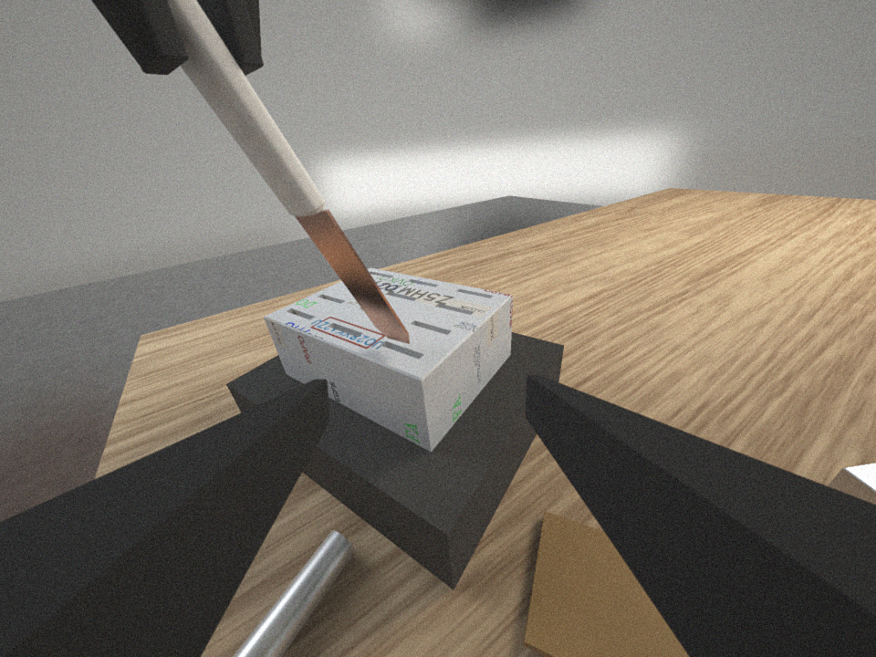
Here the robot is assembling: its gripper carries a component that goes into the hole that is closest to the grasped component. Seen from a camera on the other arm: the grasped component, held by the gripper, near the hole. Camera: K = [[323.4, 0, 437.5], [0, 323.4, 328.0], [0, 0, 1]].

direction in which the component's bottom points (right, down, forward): [0.38, 0.68, 0.63]

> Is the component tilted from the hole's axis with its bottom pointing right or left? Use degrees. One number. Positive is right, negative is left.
20

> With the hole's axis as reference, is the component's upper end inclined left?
yes

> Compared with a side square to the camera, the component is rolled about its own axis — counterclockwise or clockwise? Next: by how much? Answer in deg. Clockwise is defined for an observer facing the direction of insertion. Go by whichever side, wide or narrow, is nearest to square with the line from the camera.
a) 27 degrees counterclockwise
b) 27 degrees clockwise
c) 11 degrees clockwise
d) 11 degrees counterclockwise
a
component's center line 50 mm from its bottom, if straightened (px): (382, 244)
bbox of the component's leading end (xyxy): [388, 337, 409, 344]
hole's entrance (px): (401, 349)

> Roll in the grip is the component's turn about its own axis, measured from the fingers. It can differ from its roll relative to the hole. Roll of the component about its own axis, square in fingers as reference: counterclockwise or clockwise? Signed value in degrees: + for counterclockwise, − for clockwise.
-1
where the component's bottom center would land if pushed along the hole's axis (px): (400, 349)
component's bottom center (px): (398, 340)

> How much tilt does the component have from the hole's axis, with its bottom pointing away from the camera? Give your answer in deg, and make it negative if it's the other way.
8
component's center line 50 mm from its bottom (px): (344, 262)
